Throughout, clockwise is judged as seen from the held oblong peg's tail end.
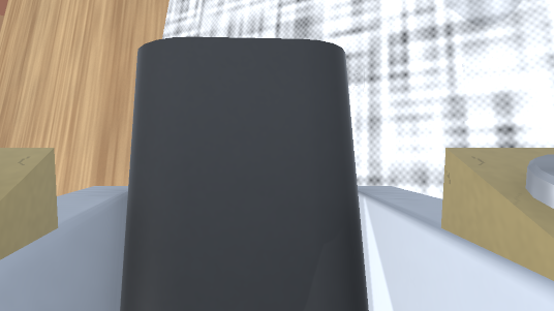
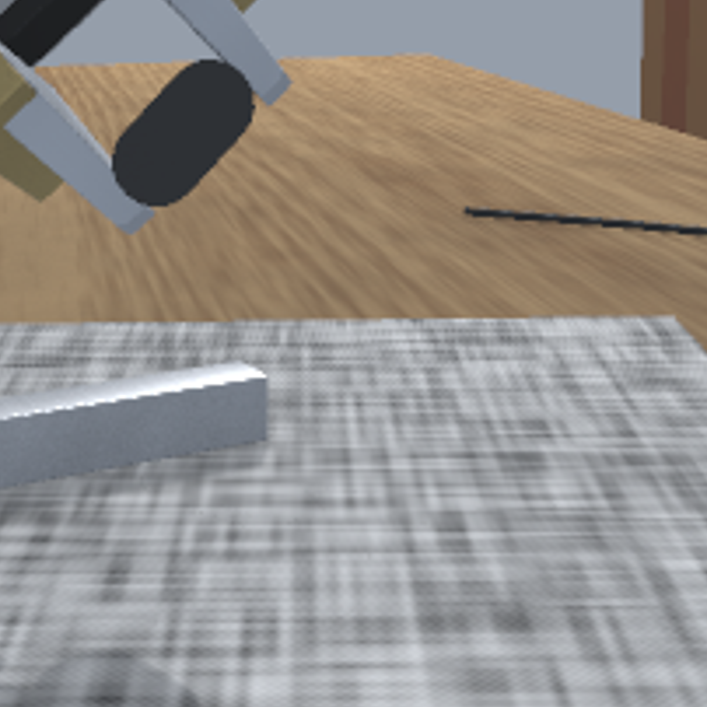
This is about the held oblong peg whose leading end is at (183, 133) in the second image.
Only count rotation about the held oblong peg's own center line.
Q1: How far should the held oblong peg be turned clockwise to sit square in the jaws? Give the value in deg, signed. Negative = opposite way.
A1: -4
